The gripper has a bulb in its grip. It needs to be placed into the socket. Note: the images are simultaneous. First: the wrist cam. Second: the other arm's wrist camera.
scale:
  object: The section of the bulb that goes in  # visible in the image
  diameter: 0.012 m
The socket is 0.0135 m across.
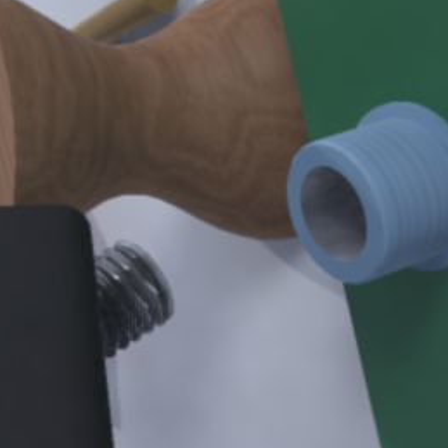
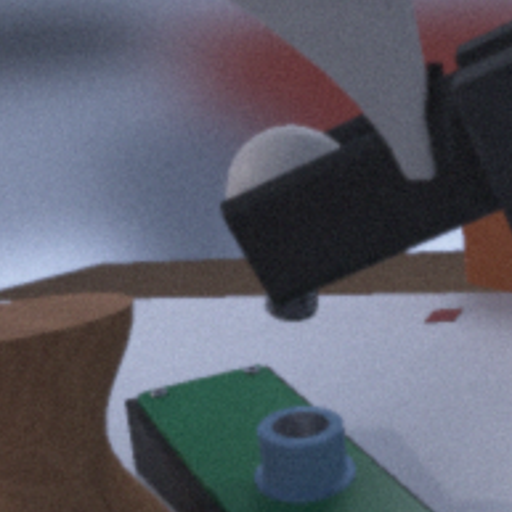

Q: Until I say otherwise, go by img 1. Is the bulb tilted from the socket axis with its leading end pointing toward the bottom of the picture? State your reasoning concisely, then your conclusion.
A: Leading end at [145, 279]
10 mm back along its center line: [81, 320]
If it were straight, that would be at [75, 303]
The difference has a component of 17.6 px toward the bottom of the picture
At about 8.24 px/mm, that's 17.6 / 8.24 = 2.1 mm
Its rear end leans asin(2.1 / 10) = 12° that way, so its leading end points toward the top of the picture
So: No
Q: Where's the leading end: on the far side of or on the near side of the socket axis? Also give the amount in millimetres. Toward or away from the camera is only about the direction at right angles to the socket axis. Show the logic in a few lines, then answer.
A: Img 1: leading end at [145, 279], socket at [332, 213]
Img 2: leading end at [291, 309], socket at [300, 424]
Let g be the gap along the axis, d the offset away from img 1's camera, and s the offset downward in img 1
s ≈ 0.1 mm
In img 1 it looks 23.8 mm out along the axis: 0.82 g + 0.58 d = 23.8
In img 2 it looks 25.9 mm out along the axis: 0.88 g - 0.27 d - 0.38 s = 25.9
Solving: g = 29.3 mm, d = -0.4 mm
So: Near side, 0.4 mm
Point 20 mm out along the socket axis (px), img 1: [207, 256]
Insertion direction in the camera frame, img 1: [0.90, -0.28, 0.33]
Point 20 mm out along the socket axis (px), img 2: [293, 347]
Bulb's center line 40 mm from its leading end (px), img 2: [297, 135]
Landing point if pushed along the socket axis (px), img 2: [302, 424]
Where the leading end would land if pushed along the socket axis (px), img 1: [333, 214]
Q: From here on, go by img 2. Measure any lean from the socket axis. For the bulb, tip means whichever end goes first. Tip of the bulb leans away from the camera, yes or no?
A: Yes
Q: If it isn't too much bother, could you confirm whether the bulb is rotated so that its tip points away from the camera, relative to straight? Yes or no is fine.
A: Yes
